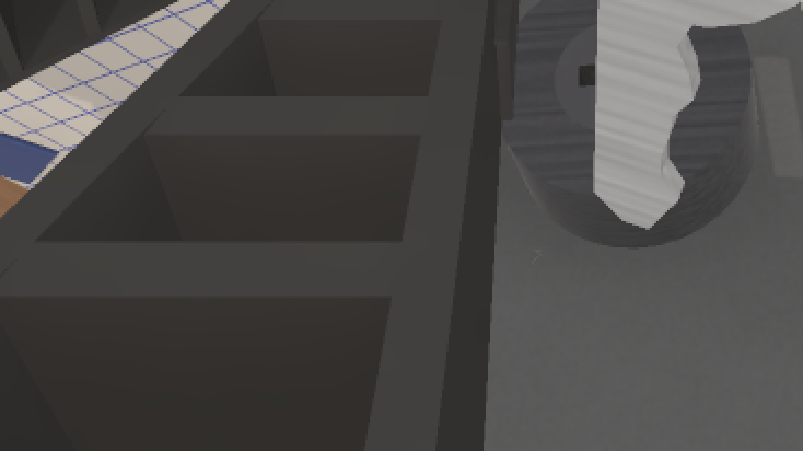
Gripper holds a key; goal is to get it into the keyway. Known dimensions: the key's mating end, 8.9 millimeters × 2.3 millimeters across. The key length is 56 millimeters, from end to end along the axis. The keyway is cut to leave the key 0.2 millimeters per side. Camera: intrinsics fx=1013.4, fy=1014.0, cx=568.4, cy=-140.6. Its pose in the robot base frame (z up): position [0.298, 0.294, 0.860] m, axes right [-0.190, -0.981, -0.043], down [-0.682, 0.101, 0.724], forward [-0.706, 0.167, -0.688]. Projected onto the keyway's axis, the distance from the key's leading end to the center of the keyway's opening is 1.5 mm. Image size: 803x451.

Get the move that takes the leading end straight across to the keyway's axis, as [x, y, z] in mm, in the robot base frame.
[0.0, 2.4, -17.3]
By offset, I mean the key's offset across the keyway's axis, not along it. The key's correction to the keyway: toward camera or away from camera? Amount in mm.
Away from camera, 17.3 mm.
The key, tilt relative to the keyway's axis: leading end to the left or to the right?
left
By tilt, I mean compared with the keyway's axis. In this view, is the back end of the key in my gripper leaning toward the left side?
No
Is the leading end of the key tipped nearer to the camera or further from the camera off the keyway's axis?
nearer
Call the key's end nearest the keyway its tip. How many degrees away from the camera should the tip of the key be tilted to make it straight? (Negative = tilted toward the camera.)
8°
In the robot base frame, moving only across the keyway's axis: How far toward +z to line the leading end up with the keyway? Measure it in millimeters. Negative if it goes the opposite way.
-17.3
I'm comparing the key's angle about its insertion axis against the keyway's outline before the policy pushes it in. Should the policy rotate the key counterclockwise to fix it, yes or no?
Yes.
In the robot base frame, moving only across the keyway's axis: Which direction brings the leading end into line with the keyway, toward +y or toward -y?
+y
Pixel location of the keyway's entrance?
[619, 73]
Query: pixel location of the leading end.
[639, 215]
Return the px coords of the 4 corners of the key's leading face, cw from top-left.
[630, 201], [655, 210], [648, 229], [622, 220]
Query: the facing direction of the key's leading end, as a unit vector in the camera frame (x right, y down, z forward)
[0.00, 0.81, 0.58]
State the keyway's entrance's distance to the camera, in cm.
11.6 cm
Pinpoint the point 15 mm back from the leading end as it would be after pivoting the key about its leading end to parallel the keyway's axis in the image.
[615, 141]
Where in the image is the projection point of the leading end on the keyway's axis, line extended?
[617, 66]
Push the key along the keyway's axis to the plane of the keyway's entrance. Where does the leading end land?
[641, 221]
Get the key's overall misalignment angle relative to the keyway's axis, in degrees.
15
